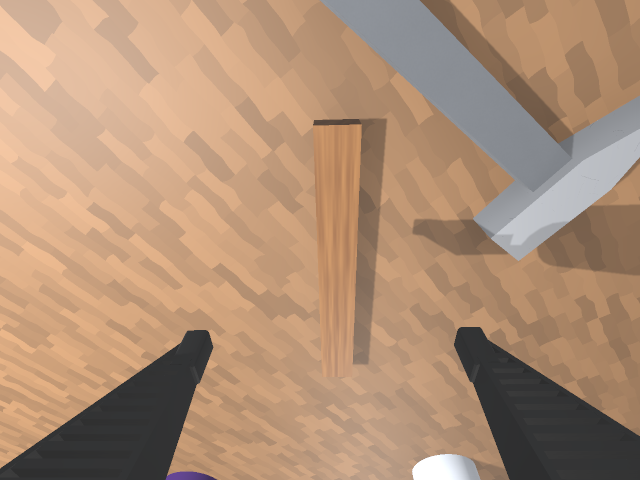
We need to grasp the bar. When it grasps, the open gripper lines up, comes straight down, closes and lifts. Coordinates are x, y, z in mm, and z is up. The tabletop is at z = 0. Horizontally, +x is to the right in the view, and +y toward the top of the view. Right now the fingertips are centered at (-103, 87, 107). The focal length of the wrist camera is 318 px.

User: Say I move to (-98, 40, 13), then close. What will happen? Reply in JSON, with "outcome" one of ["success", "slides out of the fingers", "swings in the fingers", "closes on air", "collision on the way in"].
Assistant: {"outcome": "success"}
